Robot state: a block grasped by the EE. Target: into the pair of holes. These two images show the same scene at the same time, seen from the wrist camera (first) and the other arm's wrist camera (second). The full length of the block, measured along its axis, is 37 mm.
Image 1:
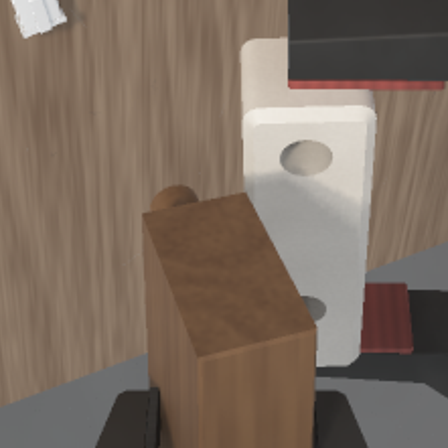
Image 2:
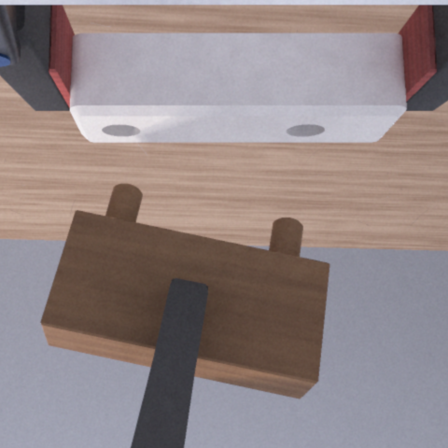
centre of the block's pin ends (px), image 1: (175, 304)
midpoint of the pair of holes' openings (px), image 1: (304, 239)
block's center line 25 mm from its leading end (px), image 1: (227, 439)
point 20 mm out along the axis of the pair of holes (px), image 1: (313, 355)
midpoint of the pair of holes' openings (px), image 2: (213, 130)
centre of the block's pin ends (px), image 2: (208, 206)
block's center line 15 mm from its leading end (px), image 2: (196, 266)
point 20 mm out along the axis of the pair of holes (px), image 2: (213, 229)
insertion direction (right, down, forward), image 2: [0.00, -0.98, 0.19]
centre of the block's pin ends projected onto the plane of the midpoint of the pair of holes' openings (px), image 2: (208, 158)
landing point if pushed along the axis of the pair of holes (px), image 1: (177, 240)

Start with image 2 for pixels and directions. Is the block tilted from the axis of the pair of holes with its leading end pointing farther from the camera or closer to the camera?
farther

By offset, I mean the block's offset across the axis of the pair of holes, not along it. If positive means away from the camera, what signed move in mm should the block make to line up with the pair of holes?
-19.6 mm

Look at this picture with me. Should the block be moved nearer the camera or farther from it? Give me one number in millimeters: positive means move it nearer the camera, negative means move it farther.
+19.6 mm

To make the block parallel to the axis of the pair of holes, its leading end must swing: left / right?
left

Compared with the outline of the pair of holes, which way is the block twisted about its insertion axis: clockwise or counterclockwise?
It's twisted clockwise.

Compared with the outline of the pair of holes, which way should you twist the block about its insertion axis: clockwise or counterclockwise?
Twist it counterclockwise.

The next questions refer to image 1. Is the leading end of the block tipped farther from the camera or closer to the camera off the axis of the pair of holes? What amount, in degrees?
farther, 11°

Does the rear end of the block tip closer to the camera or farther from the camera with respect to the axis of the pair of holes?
closer

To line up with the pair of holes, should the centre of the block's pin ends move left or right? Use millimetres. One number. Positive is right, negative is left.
19.6

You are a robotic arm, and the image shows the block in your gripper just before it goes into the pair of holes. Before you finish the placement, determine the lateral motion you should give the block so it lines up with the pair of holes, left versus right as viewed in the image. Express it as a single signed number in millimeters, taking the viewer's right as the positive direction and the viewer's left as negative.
+19.6 mm
